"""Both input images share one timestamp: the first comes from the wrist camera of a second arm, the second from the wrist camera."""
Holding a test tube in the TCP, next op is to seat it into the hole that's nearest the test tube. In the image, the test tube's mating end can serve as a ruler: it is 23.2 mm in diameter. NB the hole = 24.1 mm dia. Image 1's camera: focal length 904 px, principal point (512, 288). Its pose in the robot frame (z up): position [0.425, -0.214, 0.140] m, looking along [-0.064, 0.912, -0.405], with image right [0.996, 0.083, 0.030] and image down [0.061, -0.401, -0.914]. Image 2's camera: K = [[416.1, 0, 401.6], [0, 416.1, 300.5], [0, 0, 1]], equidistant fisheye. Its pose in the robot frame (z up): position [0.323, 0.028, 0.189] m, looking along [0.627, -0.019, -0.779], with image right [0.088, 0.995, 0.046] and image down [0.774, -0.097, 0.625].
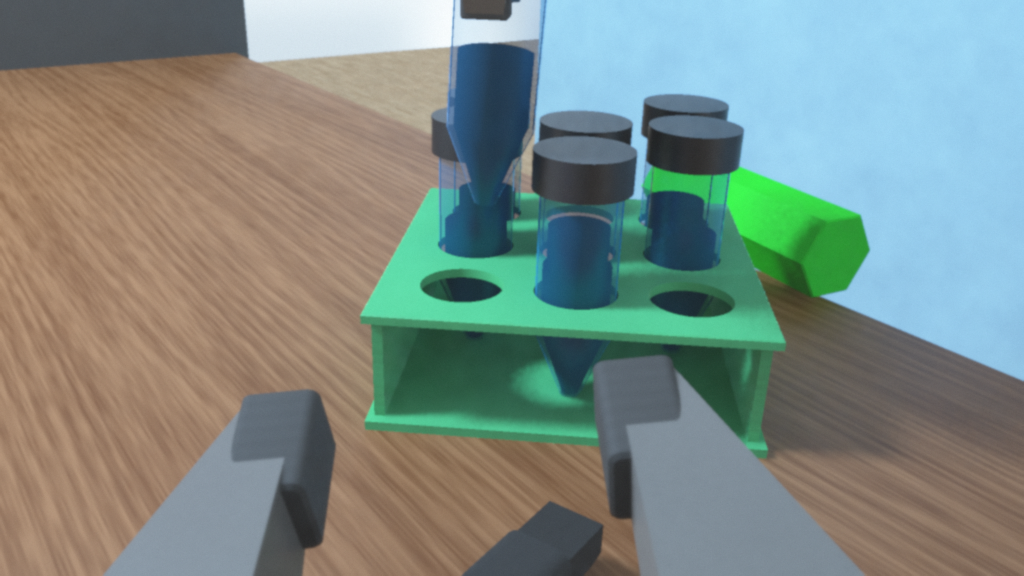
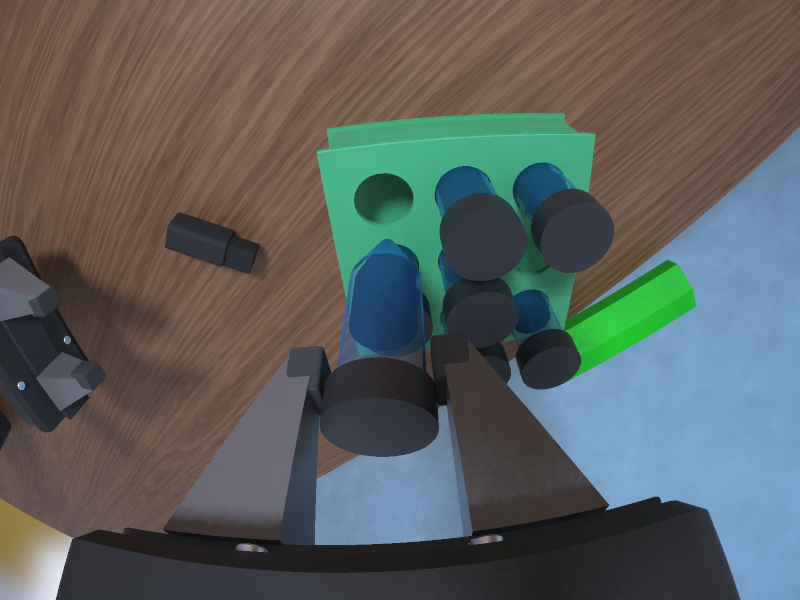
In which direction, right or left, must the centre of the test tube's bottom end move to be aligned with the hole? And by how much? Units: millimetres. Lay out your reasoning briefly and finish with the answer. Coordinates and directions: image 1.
Tip at (484, 202), hole at (462, 284)
Gap along the axis ≈ 25.1 mm
Pushed straight in, it lands at (483, 285)
Its miss has a component of 21.2 px right
Scale that way ≈ 3.5 px/mm
Offset = 21.2 / 3.5 = 6.1 mm
So: left, 6.1 mm

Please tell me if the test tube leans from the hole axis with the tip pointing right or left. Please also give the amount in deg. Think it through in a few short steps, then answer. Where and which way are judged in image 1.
Tip at (484, 202)
30 mm back along its center line: (492, 94)
If it were straight, that would be at (486, 92)
The difference has a component of 5.9 px right
At about 3.84 px/mm, that's 5.9 / 3.84 = 1.5 mm
Its rear end leans asin(1.5 / 30) = 3° that way, so its tip points left
So: left, 3°

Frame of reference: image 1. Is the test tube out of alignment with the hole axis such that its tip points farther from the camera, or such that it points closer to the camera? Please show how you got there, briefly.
If it were straight, the test tube would be seen about 72° from end-on
It's seen about 68° from end-on
Its rear end leans 72 - 68 = 4° closer to the camera, so its tip points farther from the camera
So: farther
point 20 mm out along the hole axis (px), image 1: (462, 218)
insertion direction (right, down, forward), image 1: [-0.03, 0.91, 0.40]
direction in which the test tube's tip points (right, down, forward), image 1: [-0.08, 0.89, 0.45]
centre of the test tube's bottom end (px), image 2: (387, 245)
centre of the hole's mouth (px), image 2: (383, 200)
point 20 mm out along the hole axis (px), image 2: (384, 224)
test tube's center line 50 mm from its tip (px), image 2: (382, 351)
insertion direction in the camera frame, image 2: [-0.05, -0.63, 0.78]
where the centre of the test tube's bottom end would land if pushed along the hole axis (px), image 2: (386, 214)

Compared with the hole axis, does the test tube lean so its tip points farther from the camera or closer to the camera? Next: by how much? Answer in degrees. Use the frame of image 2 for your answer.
closer, 4°
